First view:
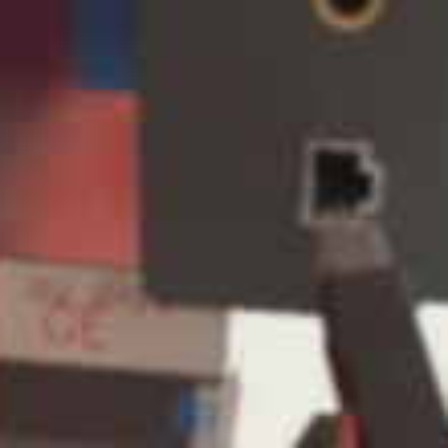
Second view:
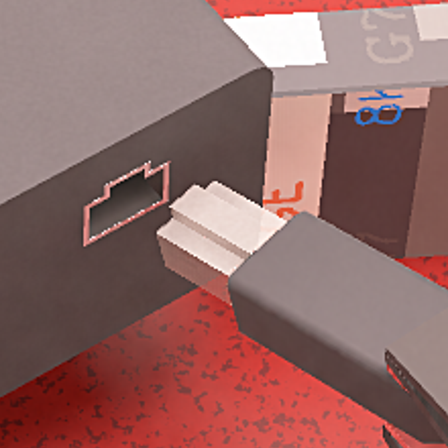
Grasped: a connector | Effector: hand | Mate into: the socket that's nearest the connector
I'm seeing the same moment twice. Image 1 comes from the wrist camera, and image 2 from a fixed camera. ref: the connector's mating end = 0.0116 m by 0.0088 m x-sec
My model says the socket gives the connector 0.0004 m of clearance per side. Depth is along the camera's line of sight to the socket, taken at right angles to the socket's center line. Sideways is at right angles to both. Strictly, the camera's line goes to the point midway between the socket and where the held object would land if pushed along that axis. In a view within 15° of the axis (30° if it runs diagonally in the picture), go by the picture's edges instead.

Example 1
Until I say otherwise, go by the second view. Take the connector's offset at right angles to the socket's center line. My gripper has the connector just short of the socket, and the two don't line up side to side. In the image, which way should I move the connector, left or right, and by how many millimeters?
Left, 4.8 mm
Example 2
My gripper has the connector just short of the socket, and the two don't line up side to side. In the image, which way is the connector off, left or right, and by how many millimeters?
Right, 4.8 mm
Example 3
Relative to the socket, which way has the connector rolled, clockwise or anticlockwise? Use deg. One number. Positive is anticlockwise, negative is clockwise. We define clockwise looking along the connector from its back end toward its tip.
+5
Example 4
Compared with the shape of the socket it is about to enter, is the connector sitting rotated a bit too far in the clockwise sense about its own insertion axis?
No
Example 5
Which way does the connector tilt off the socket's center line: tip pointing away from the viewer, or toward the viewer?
away
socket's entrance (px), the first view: (335, 185)
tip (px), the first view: (340, 238)
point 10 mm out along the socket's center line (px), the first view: (331, 216)
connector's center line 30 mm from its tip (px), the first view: (383, 386)
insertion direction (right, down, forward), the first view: [0.00, -0.52, 0.85]
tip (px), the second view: (189, 222)
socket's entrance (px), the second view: (126, 203)
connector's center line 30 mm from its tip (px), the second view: (356, 320)
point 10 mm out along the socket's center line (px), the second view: (169, 253)
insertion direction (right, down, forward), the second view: [-0.52, -0.63, 0.58]
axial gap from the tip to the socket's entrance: 8.1 mm
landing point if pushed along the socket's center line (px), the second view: (154, 182)
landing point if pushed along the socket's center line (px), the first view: (343, 212)
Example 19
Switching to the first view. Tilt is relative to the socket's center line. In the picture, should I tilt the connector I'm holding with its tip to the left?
No
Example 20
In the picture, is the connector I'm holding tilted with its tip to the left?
Yes
